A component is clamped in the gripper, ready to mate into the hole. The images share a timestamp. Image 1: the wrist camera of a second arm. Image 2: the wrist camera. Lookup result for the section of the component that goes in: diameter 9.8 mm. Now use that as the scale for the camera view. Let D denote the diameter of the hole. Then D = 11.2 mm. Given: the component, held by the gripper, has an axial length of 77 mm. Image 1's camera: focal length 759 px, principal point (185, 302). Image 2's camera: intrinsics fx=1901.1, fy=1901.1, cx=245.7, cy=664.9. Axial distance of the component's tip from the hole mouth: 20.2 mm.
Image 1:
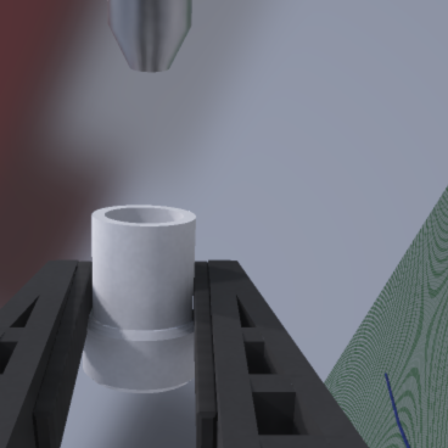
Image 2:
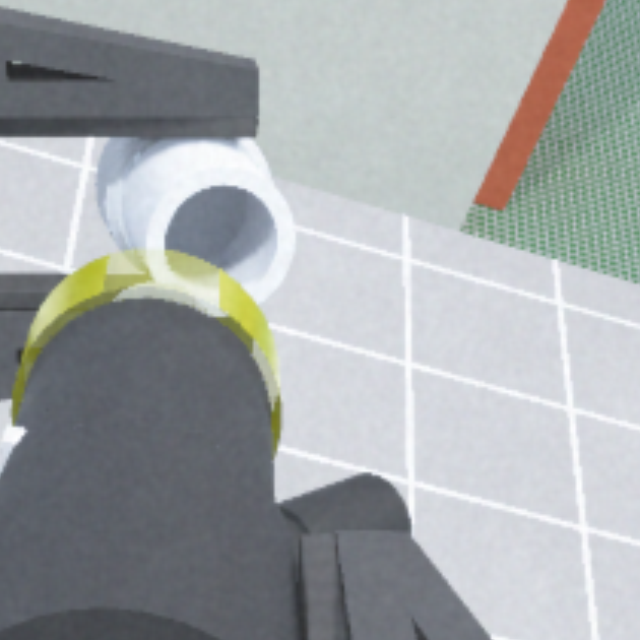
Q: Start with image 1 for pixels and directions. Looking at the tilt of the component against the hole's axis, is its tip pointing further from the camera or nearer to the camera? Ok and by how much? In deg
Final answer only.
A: further, 12.0°
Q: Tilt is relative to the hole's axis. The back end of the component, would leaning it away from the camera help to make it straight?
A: Yes
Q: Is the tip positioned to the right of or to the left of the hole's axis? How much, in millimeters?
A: right, 0.4 mm
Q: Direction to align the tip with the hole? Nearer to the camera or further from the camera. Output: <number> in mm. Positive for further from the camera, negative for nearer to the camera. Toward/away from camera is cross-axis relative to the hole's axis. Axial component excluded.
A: +9.9
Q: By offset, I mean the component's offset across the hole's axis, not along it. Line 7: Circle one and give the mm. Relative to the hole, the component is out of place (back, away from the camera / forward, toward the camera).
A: Forward, toward the camera, 9.9 mm
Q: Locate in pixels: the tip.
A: (149, 67)
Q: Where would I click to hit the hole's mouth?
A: (144, 215)
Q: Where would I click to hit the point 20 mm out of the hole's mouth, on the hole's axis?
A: (146, 67)
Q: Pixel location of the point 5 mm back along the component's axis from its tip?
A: (149, 24)
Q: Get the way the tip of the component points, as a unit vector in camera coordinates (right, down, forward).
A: [-0.03, 0.86, 0.50]
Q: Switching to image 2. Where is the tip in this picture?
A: (157, 320)
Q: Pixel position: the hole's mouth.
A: (221, 243)
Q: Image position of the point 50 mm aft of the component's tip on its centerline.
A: (131, 566)
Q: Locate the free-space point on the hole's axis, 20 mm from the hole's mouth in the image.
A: (268, 305)
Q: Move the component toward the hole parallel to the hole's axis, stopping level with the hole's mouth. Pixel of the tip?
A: (120, 255)
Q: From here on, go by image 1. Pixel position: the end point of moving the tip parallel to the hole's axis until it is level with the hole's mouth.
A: (146, 230)
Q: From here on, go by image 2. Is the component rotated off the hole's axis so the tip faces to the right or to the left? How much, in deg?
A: right, 12.0°
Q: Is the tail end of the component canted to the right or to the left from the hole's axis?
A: left
